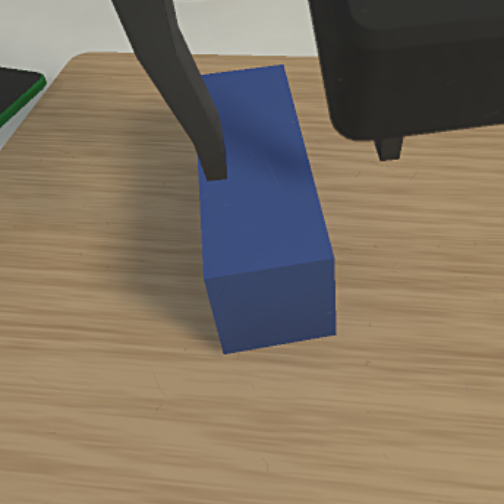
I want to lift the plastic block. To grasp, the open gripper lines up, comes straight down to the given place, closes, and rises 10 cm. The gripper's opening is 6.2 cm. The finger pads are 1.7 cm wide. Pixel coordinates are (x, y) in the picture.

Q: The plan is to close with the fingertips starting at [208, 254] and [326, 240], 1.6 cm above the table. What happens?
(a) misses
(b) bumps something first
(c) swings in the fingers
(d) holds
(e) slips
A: d
